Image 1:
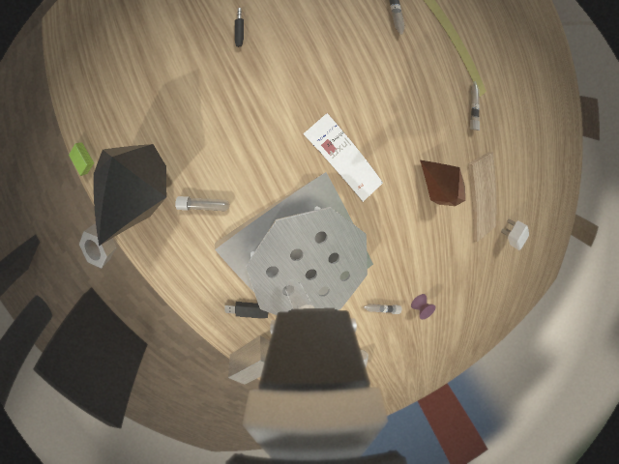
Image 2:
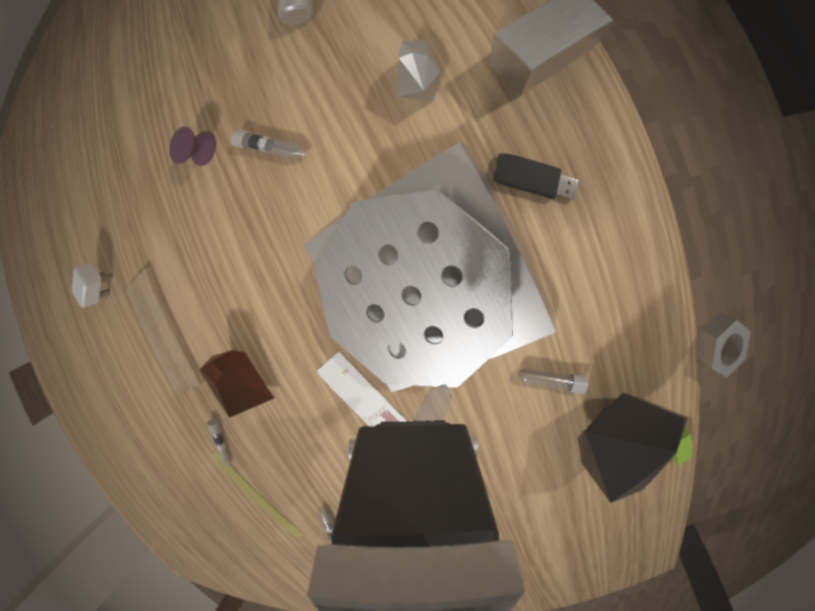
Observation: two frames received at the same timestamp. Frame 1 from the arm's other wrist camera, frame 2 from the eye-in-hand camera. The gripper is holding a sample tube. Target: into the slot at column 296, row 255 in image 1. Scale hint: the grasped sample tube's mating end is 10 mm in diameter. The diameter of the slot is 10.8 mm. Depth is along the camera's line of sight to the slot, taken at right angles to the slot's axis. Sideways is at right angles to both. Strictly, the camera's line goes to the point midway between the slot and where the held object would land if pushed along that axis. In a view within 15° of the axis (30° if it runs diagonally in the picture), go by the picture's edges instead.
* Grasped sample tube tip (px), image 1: (290,281)
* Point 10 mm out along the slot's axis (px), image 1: (300,260)
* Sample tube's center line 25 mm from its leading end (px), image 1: (302,306)
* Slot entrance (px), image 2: (433,335)
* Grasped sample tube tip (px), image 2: (444,386)
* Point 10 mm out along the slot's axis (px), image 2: (428,343)
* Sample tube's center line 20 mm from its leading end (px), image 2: (431,414)
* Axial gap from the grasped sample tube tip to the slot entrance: 0.0401 m
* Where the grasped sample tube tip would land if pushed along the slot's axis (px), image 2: (461,343)
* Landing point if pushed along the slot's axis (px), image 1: (277,254)
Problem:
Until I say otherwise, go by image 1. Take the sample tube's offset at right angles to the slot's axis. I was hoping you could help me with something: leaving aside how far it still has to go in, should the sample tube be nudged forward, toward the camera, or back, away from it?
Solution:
back
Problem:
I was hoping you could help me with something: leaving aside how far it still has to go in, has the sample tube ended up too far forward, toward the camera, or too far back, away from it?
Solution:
forward
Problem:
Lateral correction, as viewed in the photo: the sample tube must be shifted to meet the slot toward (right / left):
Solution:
Right
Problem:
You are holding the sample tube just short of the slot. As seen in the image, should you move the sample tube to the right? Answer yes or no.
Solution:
Yes
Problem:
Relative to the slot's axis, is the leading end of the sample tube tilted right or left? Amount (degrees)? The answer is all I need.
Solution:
0°
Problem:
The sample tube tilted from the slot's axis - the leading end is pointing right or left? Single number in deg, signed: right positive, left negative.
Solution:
0
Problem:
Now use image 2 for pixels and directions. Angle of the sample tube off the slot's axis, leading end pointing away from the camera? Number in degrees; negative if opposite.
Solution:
2
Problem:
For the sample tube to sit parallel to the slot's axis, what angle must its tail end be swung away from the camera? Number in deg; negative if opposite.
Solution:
2
